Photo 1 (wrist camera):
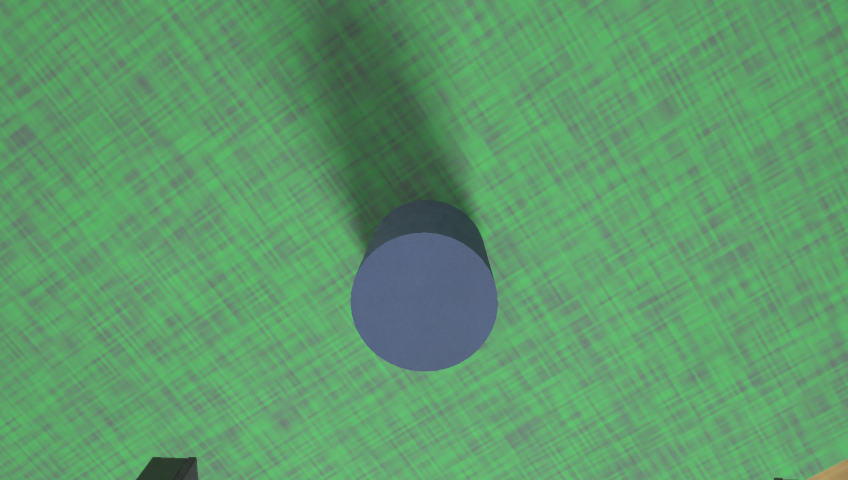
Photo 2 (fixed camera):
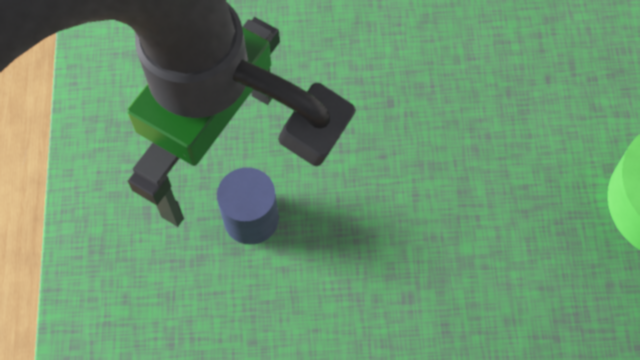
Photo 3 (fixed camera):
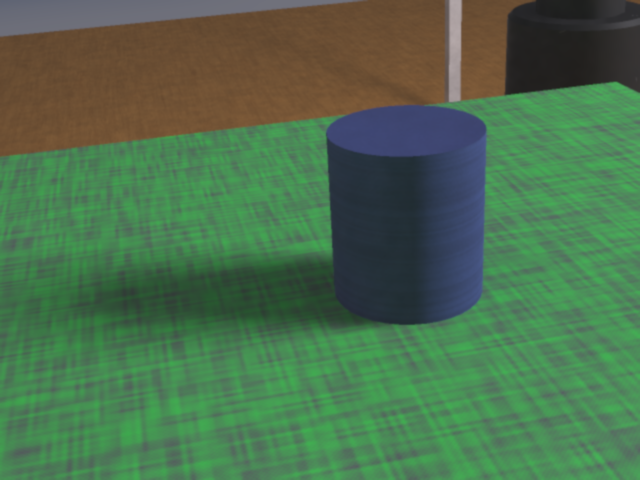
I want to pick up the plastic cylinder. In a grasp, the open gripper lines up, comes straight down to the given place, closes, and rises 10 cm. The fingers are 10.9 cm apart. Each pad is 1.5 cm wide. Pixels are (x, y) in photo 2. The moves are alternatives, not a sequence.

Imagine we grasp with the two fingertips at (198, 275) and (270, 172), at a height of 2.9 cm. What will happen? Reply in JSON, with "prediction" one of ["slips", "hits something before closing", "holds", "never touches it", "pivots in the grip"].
{"prediction": "holds"}

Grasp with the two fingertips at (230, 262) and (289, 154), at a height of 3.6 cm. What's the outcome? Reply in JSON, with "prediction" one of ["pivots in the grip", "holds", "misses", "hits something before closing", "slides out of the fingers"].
{"prediction": "holds"}

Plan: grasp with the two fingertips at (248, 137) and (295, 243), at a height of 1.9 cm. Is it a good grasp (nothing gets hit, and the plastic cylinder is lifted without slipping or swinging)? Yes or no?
No

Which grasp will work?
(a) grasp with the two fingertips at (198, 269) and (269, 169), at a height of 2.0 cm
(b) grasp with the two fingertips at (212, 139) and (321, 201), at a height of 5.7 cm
(a)

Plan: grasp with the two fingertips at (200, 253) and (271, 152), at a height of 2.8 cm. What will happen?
It's held firmly, and lifts cleanly.

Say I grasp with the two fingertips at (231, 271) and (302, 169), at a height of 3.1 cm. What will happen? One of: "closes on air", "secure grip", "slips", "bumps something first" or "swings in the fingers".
slips
